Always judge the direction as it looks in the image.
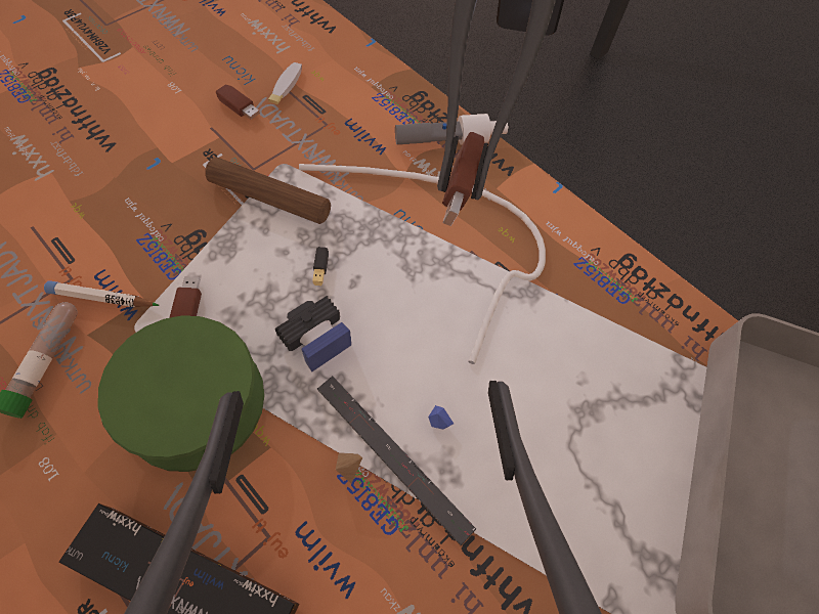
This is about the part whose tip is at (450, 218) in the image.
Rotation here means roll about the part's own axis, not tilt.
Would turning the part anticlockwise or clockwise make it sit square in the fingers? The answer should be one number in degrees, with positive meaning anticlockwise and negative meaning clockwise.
+13
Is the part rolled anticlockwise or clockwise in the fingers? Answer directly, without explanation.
clockwise
